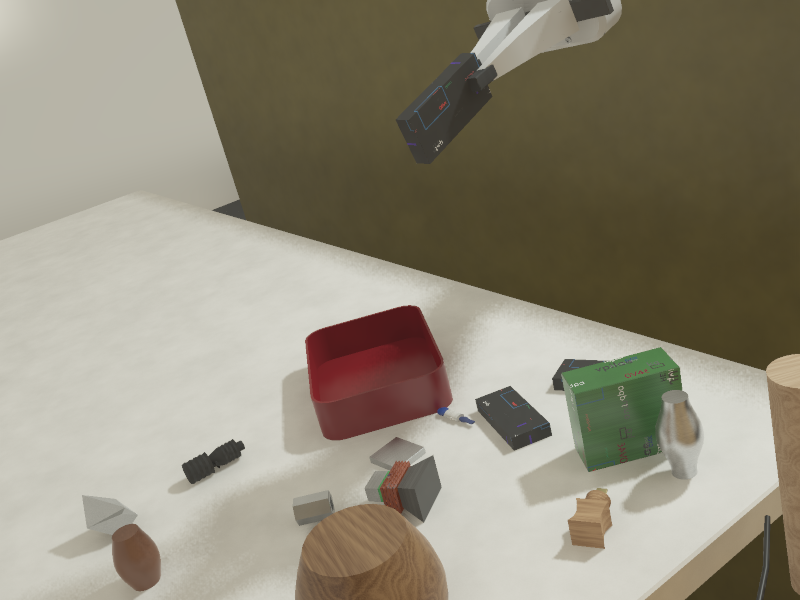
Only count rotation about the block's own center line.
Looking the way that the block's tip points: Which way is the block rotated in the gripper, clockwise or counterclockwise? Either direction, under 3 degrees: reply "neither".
counterclockwise
